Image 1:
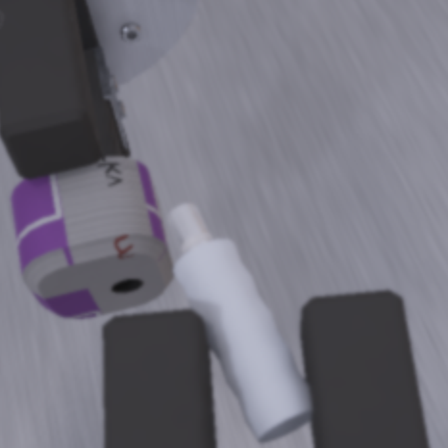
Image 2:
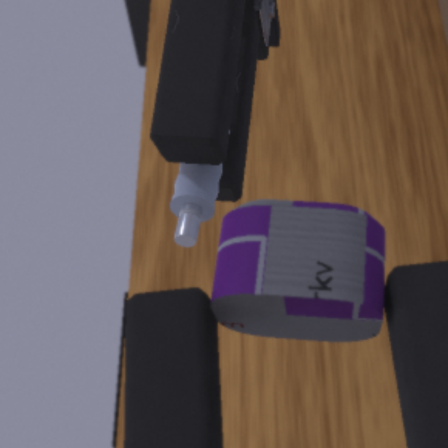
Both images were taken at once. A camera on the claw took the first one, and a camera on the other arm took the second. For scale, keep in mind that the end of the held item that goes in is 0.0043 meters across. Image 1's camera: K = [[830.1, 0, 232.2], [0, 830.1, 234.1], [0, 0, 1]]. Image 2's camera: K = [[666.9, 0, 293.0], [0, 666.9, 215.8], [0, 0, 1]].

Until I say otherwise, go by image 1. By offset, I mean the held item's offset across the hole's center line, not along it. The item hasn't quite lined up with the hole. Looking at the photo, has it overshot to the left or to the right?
It has overshot to the right.

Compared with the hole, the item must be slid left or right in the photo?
Left

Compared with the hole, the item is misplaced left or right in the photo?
Right

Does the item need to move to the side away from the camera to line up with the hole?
Yes

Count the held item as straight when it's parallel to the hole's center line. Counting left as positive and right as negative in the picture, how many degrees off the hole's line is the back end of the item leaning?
-11.4°
